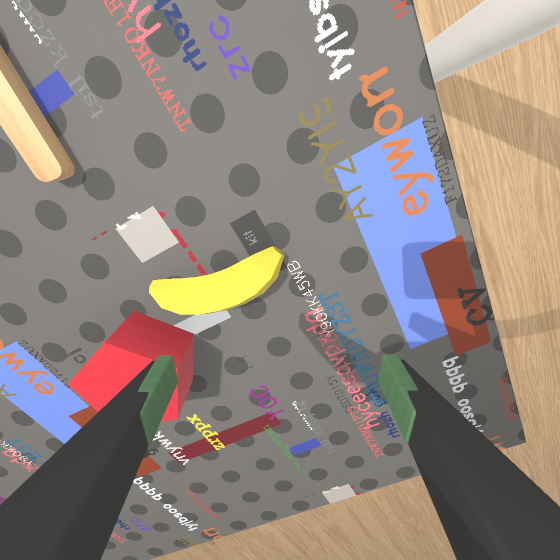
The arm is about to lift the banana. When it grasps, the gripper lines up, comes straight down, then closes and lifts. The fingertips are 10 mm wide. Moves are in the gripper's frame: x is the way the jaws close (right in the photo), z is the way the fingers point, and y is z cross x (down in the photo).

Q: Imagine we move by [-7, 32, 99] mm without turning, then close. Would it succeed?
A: No.
